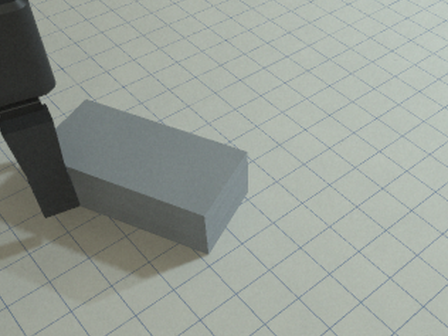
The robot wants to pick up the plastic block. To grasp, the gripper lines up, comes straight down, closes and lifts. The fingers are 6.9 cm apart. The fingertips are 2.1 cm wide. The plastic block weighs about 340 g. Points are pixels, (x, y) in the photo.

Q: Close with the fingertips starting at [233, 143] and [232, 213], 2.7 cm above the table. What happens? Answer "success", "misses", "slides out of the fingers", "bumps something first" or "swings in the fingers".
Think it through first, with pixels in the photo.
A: Way in: a finger hits the plastic block at [213, 200].
Answer: bumps something first
